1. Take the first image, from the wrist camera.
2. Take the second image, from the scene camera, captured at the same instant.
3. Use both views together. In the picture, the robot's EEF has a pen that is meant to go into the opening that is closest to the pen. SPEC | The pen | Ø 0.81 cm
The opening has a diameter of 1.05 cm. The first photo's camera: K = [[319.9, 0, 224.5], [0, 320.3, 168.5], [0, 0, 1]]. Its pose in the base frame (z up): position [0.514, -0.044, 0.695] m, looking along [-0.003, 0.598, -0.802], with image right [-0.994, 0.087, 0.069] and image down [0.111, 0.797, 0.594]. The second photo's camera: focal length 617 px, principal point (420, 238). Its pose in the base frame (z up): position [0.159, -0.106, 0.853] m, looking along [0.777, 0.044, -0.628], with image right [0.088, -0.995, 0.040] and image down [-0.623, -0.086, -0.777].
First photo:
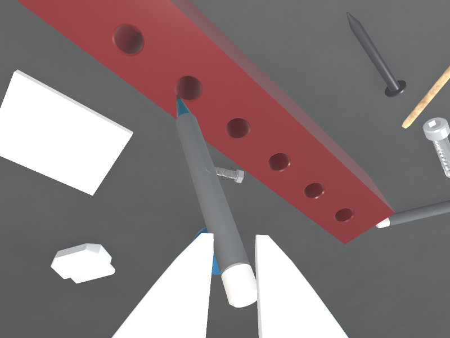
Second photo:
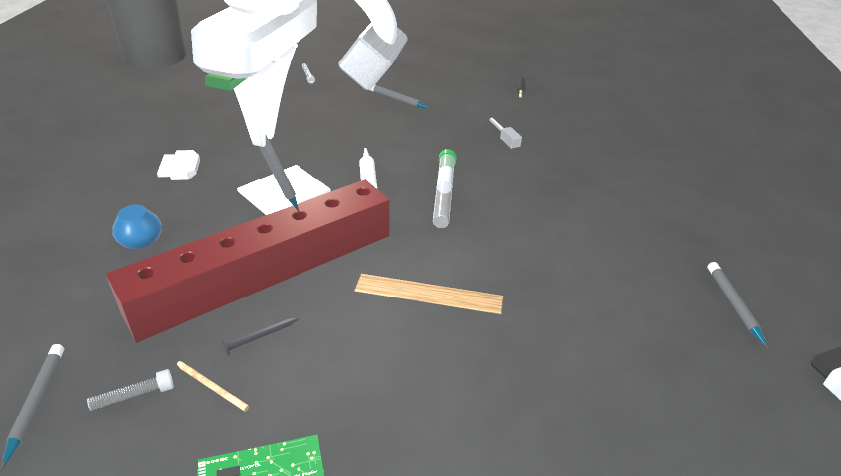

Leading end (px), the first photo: (177, 95)
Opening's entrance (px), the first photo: (188, 88)
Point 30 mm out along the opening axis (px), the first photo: (186, 124)
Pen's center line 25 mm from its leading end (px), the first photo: (190, 134)
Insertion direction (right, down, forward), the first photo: [-0.07, -0.59, 0.80]
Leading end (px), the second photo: (298, 211)
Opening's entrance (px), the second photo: (299, 215)
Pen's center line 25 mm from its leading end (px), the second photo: (286, 188)
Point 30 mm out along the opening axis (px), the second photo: (296, 182)
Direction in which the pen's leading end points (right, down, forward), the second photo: [0.19, 0.64, 0.75]
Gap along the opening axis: 0.3 mm
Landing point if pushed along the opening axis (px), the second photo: (298, 211)
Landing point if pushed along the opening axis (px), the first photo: (177, 95)
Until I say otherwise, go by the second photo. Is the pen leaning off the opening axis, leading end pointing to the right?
Yes
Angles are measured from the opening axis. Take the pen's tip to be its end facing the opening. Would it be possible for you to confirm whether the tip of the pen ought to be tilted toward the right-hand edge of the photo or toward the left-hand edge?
It ought to be tilted toward the left-hand edge.
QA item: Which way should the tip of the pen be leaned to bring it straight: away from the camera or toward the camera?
The tip should be leaned 7.7° toward the camera.
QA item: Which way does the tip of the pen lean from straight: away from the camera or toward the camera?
The tip leans 7.7° away from the camera.
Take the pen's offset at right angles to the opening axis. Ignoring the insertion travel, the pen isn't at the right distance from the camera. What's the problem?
It's too far from the camera.
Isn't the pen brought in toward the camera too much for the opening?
No
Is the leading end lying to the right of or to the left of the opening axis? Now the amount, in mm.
0.6 mm left
